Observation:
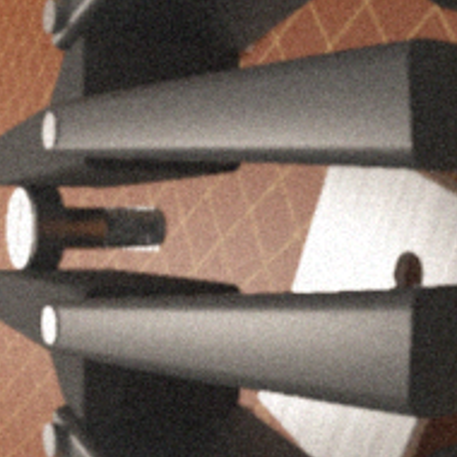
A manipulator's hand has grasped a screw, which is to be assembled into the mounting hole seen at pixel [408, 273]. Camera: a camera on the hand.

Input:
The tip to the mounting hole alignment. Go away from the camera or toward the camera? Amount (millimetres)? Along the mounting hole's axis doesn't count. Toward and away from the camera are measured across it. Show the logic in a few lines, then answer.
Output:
Tip at (158, 228), mounting hole at (408, 273)
Gap along the axis ≈ 36.2 mm
Pushed straight in, it lands at (313, 234)
Its miss has a component of 95.5 px away from the camera
Scale that way ≈ 3.36 px/mm
Offset = 95.5 / 3.36 = 28.4 mm
Final answer: Toward, 28.4 mm
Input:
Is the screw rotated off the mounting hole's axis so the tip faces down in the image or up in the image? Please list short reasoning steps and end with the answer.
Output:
Tip at (158, 228)
20 mm back along its center line: (56, 228)
If it were straight, that would be at (57, 223)
The difference has a component of 4.4 px down in the image
At about 5.68 px/mm, that's 4.4 / 5.68 = 0.8 mm
Its rear end leans asin(0.8 / 20) = 2° that way, so its tip points up in the image
Final answer: Up
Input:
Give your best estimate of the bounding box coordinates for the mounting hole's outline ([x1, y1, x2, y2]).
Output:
[392, 250, 424, 296]
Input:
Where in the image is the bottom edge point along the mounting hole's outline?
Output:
(407, 297)
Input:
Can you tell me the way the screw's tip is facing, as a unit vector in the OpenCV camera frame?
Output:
[0.95, 0.00, 0.32]
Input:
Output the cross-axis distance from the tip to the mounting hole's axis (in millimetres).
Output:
29.2 mm
